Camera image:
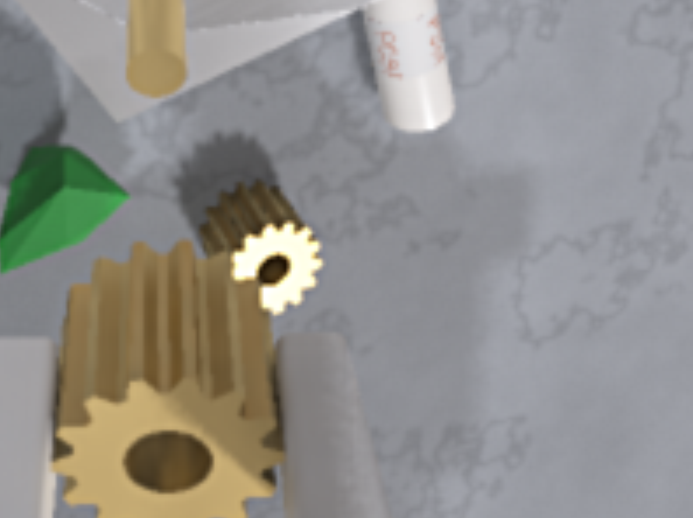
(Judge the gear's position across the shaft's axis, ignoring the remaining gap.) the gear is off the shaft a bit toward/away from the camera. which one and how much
away, 1.0 mm

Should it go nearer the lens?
Yes

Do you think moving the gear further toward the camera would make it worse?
No

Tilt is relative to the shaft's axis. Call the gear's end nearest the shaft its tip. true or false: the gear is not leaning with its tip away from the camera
false

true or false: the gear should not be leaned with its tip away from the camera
true

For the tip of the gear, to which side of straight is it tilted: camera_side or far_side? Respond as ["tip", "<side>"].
["tip", "far_side"]

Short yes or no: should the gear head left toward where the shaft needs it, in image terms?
Yes

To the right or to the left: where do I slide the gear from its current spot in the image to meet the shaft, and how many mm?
To the left, 1.1 mm
